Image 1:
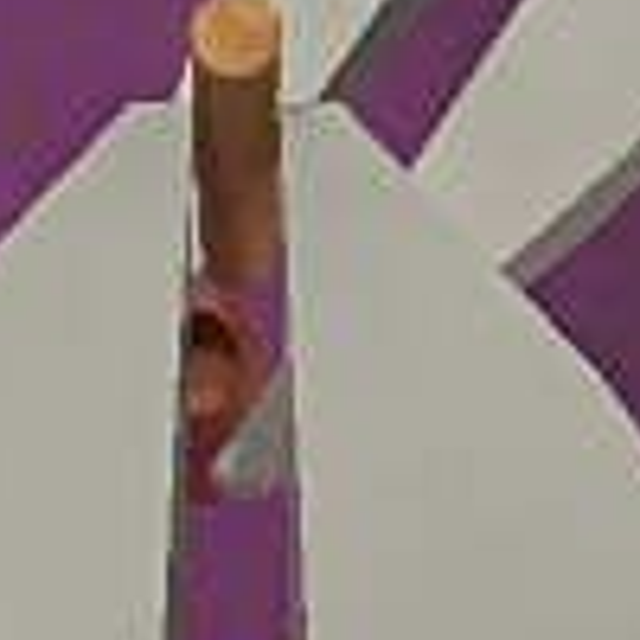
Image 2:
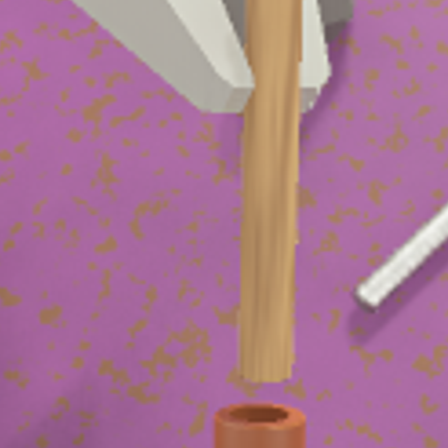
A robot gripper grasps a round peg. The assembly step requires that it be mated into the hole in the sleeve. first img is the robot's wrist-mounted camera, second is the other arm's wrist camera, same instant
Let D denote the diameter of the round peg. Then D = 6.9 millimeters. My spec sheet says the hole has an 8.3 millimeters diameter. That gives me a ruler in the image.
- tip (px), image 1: (236, 257)
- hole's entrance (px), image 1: (194, 350)
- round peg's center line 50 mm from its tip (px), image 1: (235, 53)
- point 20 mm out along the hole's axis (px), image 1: (189, 289)
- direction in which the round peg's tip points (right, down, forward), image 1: [0.00, 0.44, 0.90]
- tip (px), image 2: (265, 376)
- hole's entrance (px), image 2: (260, 414)
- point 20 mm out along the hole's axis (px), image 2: (263, 268)
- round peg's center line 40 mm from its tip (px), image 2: (273, 59)
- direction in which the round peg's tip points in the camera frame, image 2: [-0.02, 0.97, 0.23]
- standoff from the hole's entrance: 7.3 mm
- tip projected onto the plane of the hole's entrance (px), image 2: (263, 431)
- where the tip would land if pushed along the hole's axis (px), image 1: (237, 280)

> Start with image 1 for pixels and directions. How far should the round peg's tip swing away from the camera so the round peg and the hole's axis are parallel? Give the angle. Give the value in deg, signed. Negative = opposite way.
0

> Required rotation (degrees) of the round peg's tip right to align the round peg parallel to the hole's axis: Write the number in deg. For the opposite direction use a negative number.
0

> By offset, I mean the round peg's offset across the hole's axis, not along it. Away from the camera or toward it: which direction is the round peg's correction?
Toward the camera.

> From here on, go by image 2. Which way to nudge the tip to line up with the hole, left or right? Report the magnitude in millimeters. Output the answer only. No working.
left, 0.5 mm
